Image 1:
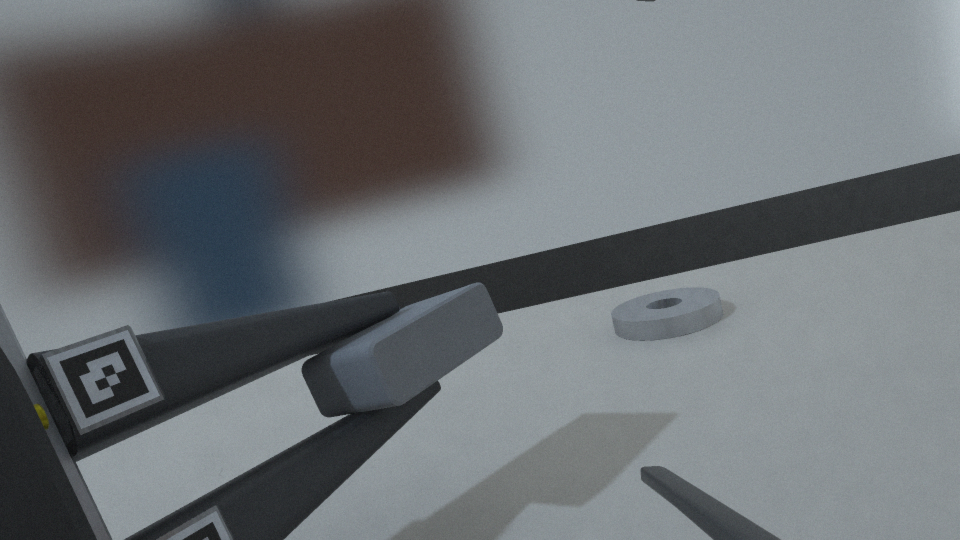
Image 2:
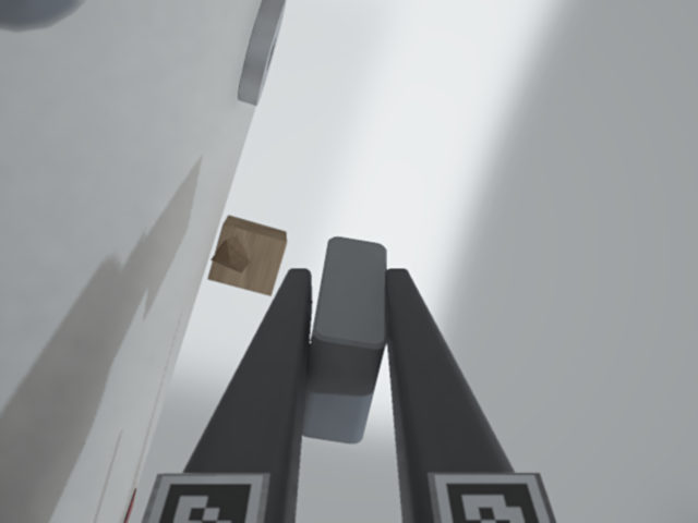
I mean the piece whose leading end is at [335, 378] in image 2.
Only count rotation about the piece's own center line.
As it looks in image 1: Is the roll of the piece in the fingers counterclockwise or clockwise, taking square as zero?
Counterclockwise
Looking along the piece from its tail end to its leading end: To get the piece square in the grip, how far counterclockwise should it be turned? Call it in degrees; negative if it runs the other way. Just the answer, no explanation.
+3.5
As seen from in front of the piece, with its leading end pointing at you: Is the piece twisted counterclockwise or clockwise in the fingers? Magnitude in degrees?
Counterclockwise, 3.5°
